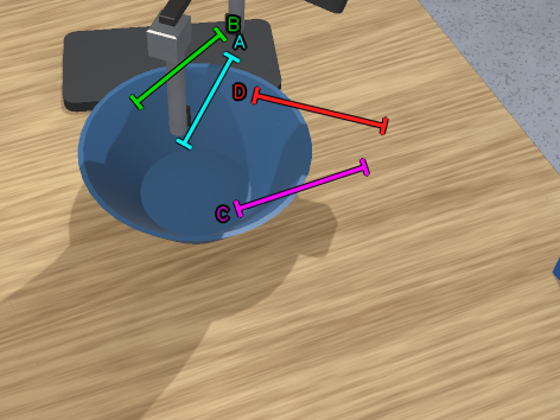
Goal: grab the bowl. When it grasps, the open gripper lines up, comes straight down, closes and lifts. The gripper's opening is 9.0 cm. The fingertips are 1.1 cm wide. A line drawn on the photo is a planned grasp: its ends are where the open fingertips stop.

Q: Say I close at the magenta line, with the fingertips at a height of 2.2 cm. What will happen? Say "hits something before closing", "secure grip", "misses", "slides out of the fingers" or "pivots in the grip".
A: pivots in the grip
